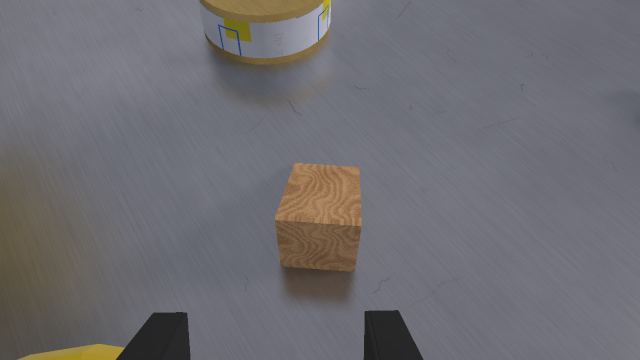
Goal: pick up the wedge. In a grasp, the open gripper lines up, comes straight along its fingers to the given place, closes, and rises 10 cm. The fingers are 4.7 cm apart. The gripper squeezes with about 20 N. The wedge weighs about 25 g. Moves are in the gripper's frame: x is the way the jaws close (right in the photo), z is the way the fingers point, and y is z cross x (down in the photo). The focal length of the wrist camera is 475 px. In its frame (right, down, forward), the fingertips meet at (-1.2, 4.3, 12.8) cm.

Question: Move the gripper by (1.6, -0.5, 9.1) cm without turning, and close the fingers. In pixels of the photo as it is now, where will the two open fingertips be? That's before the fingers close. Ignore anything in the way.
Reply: (274, 218) and (377, 218)

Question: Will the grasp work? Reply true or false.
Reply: true
